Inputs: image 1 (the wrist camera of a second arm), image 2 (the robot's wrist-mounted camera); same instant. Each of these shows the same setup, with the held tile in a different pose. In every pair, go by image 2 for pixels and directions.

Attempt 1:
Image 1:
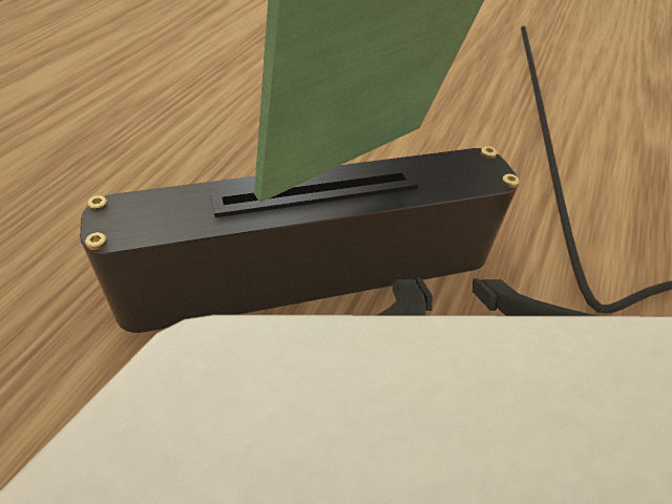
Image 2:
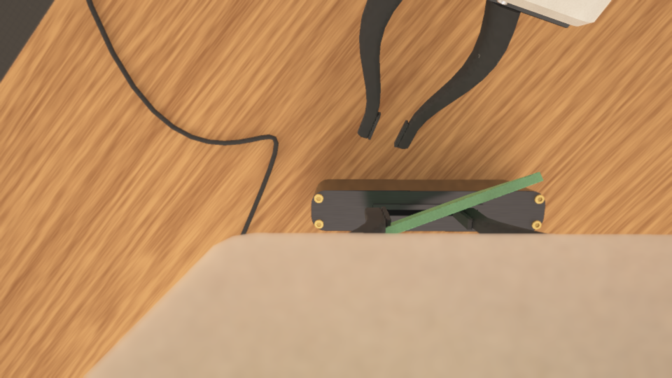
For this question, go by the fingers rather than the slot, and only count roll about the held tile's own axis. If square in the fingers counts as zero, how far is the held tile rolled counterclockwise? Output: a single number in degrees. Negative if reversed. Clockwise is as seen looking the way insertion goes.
20
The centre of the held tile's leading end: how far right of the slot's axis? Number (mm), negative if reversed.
-8.0
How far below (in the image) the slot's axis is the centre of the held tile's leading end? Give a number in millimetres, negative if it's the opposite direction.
-2.2
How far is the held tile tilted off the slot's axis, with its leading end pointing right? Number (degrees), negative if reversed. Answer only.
2
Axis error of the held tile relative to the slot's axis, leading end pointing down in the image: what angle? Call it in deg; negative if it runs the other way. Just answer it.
18
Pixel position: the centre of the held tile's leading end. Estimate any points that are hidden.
(420, 215)

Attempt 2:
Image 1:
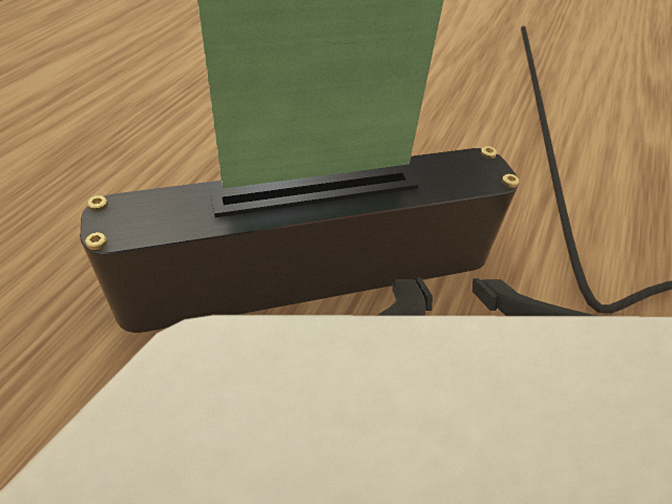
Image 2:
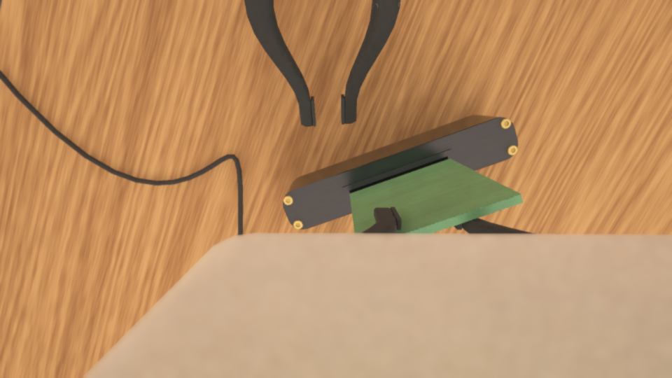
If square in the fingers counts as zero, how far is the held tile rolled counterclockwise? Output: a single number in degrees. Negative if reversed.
20
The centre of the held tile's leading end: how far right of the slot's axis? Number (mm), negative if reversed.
-0.2
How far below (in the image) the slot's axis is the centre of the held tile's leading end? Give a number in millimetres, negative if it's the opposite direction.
0.1
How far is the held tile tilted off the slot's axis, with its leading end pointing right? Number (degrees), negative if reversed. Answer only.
0
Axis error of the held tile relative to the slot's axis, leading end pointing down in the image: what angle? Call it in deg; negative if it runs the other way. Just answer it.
0
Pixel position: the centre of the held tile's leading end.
(400, 179)

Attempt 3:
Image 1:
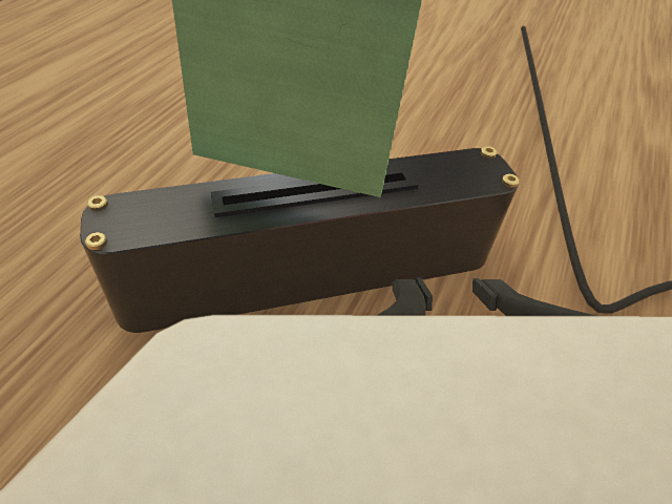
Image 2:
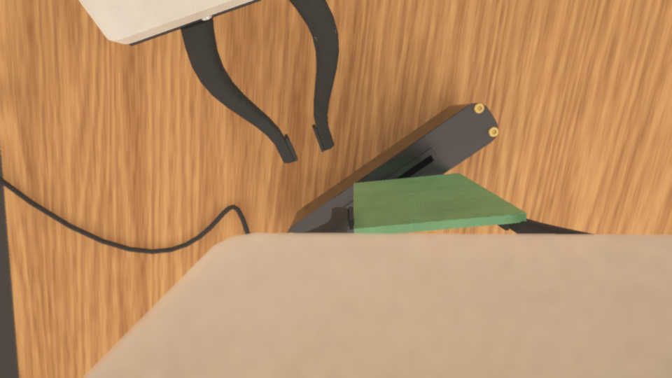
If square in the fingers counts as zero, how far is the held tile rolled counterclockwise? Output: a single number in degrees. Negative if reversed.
6
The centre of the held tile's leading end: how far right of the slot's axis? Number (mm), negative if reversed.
9.8
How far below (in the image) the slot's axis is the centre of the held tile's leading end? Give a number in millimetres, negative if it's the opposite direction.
-5.5
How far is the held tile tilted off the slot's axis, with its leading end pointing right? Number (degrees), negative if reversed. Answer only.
2
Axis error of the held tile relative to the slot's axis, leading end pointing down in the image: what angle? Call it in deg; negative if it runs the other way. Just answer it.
-1
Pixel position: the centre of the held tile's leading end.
(406, 180)

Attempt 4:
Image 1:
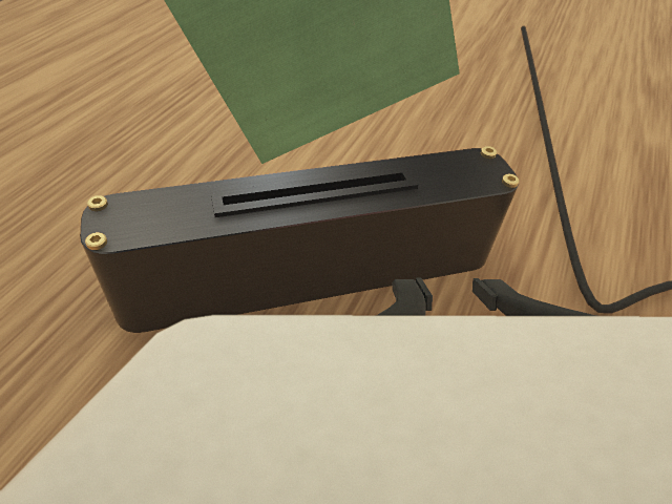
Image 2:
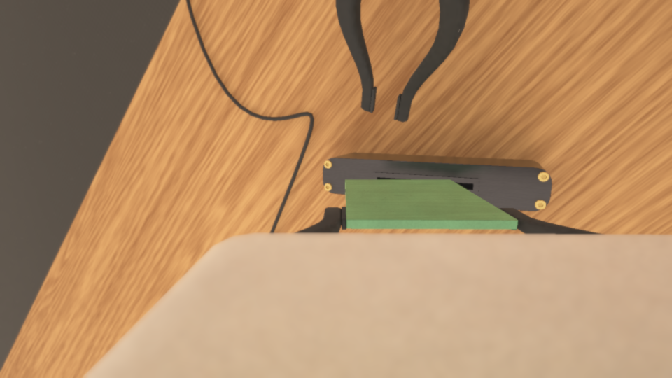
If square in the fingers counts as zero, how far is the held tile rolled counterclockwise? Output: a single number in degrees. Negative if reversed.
0
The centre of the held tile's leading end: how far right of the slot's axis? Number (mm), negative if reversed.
-10.8
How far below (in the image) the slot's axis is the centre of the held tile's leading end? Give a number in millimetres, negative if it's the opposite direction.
-5.4
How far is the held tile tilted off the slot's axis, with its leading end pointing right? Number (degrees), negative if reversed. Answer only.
-22
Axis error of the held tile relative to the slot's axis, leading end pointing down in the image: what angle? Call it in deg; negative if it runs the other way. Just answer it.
0
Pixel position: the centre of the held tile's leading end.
(397, 182)

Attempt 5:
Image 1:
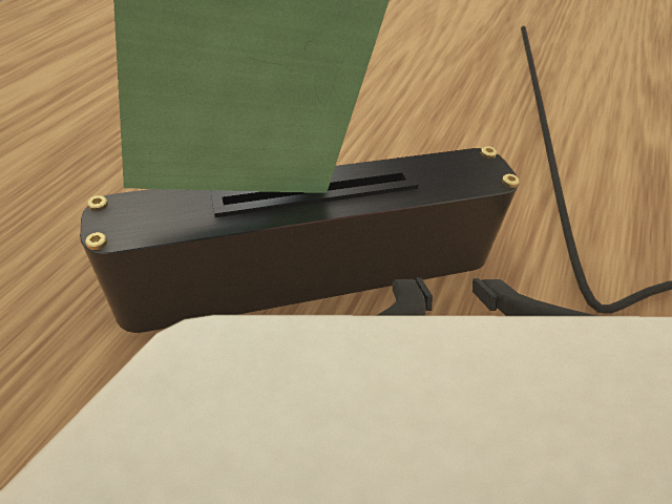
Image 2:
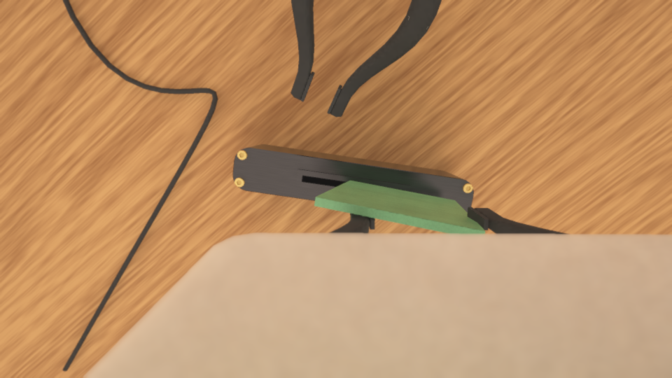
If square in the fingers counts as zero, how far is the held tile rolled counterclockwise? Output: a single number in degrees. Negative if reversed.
-10
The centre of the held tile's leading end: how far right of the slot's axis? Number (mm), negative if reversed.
30.8
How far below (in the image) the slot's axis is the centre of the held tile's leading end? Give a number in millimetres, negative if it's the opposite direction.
3.4
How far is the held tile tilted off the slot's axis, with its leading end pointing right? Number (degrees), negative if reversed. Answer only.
10
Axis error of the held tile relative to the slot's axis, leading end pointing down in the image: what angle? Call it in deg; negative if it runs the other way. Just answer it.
4
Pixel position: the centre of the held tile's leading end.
(400, 192)

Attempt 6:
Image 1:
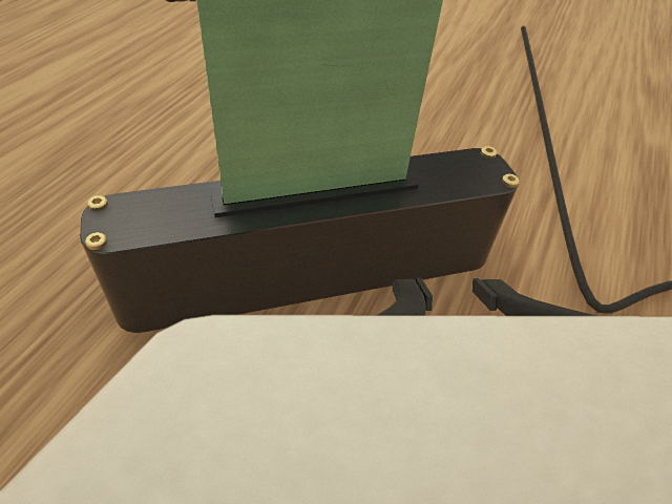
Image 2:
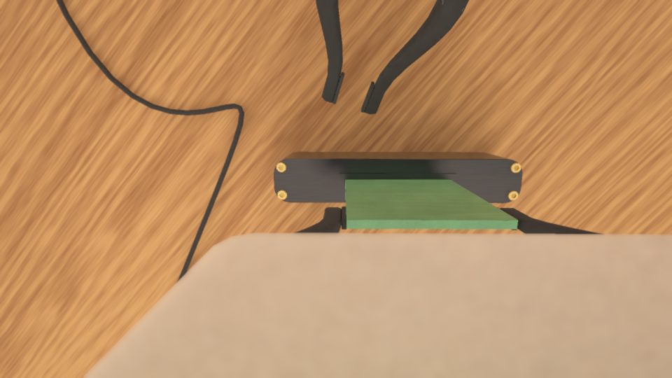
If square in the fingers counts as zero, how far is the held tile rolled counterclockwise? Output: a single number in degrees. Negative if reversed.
0
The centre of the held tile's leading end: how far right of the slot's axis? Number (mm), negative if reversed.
0.0
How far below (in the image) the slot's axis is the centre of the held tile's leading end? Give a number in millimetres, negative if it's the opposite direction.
0.0
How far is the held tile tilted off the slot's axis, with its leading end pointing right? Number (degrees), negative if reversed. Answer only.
0
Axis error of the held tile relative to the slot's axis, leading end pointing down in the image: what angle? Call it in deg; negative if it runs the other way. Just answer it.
0
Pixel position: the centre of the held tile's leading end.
(397, 182)
